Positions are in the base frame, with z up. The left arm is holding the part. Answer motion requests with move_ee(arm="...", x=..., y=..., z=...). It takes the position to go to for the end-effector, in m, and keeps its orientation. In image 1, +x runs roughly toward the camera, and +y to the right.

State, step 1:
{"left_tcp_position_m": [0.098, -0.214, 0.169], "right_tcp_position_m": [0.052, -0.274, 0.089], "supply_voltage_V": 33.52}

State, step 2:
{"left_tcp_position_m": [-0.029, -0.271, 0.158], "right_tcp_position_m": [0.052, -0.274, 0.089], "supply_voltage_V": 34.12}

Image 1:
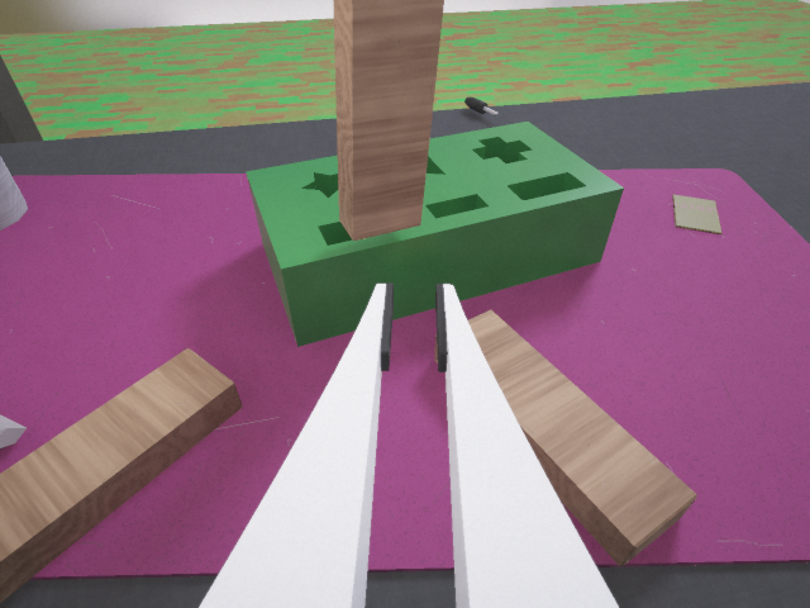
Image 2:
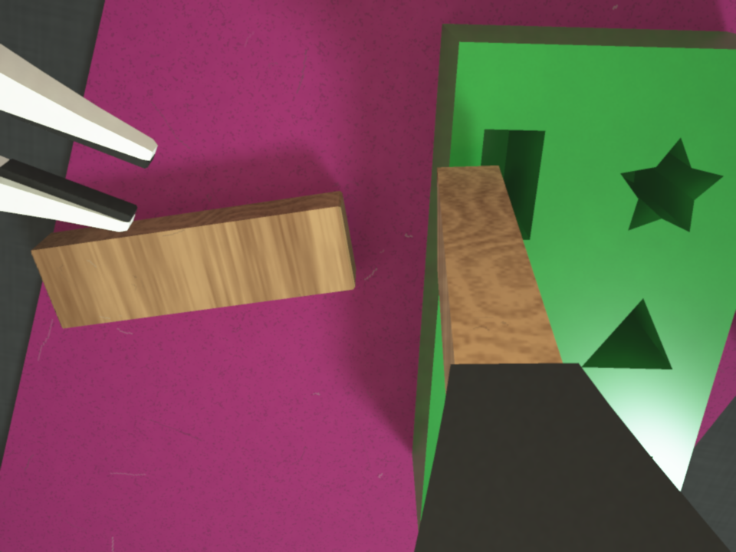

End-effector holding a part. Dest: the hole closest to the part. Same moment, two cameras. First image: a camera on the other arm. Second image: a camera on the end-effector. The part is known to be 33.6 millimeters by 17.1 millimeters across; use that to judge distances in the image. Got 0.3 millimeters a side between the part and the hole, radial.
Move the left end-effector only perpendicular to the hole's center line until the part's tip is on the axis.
move_ee(arm="left", x=-0.039, y=-0.282, z=0.158)

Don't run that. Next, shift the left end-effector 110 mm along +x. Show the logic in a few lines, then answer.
Now at [-0.029, -0.271, 0.158]
Move by [0.110, 0.000, 0.000]
x: -0.029 + 0.110 = 0.081
y: -0.271 + 0.000 = -0.271
z: 0.158 + 0.000 = 0.158
Answer: move_ee(arm="left", x=0.081, y=-0.271, z=0.158)
